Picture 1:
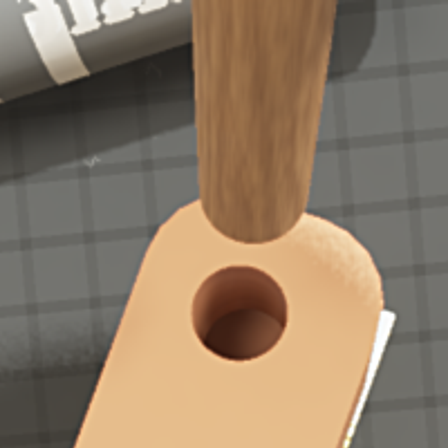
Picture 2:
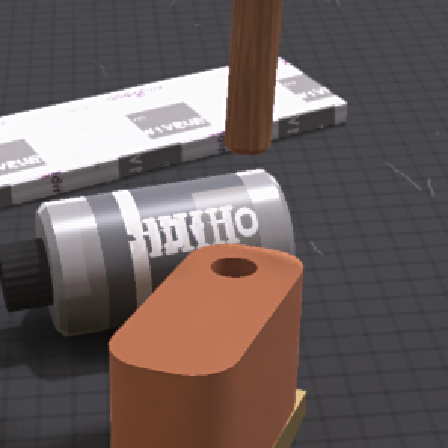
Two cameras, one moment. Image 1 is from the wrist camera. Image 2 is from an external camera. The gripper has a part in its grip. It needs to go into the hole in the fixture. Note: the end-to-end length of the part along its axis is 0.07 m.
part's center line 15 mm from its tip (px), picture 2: [251, 81]
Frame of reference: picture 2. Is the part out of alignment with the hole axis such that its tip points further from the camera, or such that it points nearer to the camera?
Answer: nearer
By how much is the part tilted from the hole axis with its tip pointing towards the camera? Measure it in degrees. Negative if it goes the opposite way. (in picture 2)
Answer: 3
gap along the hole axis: 25.3 mm
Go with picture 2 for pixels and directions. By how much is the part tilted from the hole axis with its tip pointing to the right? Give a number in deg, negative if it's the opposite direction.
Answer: -2
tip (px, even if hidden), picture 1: [253, 196]
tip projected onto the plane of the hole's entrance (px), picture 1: [259, 258]
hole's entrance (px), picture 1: [239, 313]
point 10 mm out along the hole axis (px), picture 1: [236, 293]
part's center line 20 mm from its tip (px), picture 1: [257, 119]
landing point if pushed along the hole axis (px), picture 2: [242, 256]
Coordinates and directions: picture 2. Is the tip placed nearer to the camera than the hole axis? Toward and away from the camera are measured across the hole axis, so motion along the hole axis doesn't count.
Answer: no
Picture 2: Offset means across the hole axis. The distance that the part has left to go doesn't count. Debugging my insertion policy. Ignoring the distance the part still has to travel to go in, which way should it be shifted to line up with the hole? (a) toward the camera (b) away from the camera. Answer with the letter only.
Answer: a
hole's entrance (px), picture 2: [234, 267]
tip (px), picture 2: [246, 150]
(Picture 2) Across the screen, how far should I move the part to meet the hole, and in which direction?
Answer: 1.9 mm to the left
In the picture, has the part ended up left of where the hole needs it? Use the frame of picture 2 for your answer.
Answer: No
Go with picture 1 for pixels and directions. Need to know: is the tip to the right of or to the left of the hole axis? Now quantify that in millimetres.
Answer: 2.2 mm right
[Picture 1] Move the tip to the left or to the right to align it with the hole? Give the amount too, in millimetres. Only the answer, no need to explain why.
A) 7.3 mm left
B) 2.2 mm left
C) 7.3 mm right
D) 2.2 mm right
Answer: B
